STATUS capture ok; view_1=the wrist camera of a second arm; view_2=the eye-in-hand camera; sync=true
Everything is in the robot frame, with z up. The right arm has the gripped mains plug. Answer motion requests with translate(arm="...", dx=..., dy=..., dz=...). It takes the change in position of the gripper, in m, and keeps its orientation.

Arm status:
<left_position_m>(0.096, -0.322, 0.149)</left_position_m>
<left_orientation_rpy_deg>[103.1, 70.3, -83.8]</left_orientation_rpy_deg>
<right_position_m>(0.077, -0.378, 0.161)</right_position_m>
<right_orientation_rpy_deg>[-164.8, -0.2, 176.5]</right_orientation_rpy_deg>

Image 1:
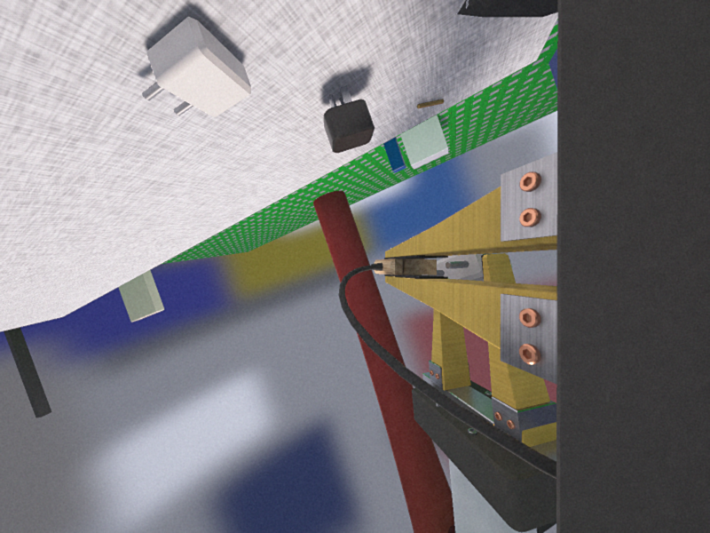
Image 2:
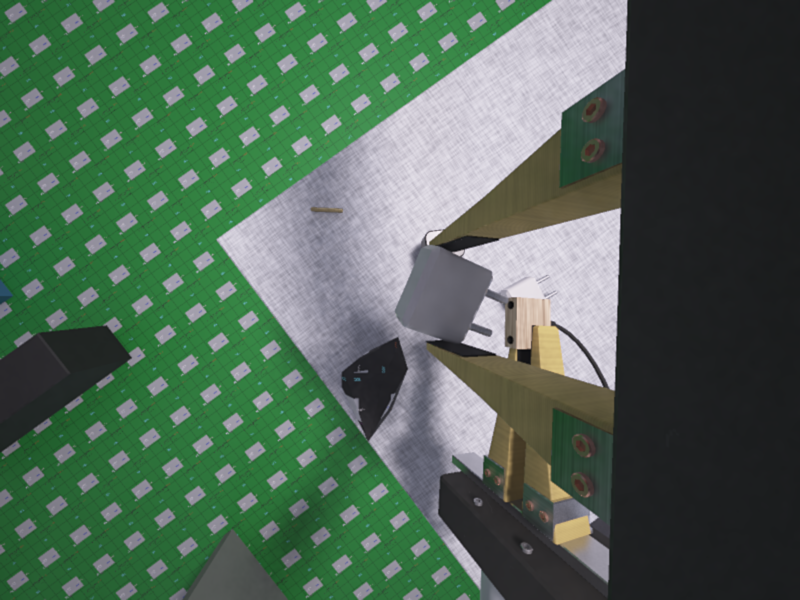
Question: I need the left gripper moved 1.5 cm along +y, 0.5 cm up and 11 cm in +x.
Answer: translate(arm="left", dx=0.110, dy=0.015, dz=0.005)
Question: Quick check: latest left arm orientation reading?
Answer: [103.1, 70.3, -83.8]
